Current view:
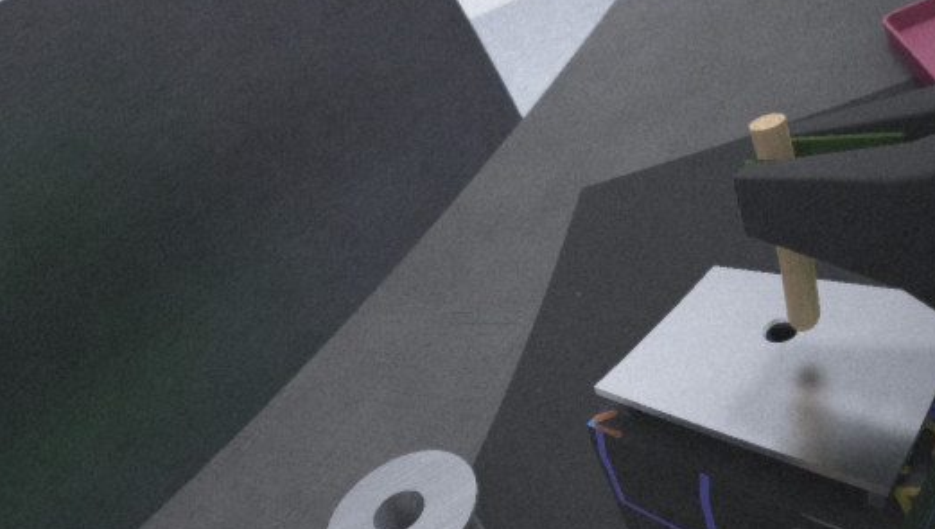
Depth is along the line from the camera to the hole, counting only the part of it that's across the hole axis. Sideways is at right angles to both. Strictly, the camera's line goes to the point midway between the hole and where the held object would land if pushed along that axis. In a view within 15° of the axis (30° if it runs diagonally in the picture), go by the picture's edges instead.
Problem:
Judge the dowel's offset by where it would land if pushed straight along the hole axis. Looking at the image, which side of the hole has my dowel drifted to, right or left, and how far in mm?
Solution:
Right, 5.2 mm
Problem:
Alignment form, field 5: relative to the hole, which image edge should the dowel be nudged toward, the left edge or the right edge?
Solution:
Left edge
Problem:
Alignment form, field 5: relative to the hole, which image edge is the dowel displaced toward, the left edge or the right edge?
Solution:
Right edge
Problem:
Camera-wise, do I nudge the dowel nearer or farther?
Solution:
farther
